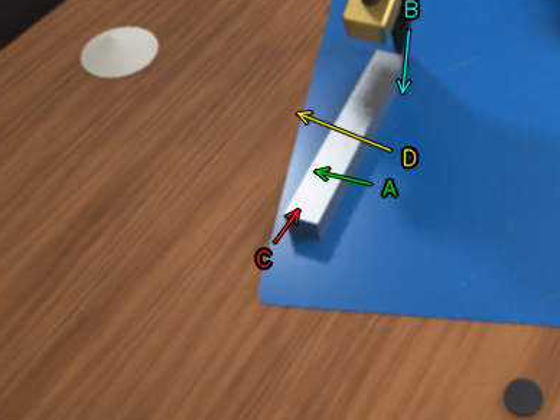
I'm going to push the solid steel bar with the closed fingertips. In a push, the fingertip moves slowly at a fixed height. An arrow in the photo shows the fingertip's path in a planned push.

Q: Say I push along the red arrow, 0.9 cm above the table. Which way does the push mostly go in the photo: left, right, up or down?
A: up

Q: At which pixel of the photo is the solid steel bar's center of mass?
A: (351, 137)

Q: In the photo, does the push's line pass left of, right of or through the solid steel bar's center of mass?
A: Through it

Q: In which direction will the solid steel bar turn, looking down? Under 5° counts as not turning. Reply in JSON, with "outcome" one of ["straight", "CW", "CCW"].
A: {"outcome": "straight"}
